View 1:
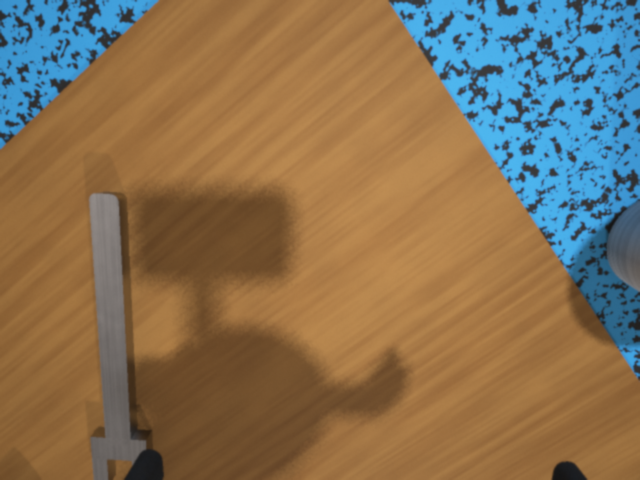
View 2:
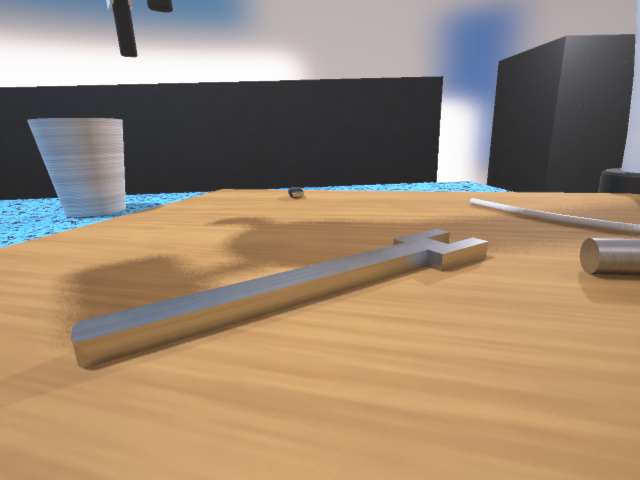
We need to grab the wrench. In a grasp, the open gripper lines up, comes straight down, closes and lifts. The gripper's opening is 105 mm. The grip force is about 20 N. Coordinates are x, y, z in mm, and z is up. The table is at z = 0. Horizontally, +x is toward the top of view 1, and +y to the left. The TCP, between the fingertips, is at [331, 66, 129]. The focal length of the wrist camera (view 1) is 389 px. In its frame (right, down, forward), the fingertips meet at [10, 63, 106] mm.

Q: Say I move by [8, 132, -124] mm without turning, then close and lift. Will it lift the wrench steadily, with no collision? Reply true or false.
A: true

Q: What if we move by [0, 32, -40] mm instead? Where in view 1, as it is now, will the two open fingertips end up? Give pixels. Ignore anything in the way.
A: [122, 380] and [402, 387]

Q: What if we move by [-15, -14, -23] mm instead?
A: [237, 447] and [547, 456]

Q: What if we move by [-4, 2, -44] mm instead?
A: [205, 383] and [478, 390]

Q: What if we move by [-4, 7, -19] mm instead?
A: [169, 428] and [494, 437]

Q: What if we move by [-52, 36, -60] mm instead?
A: [150, 455] and [380, 462]

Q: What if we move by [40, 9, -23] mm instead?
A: [156, 297] and [496, 305]
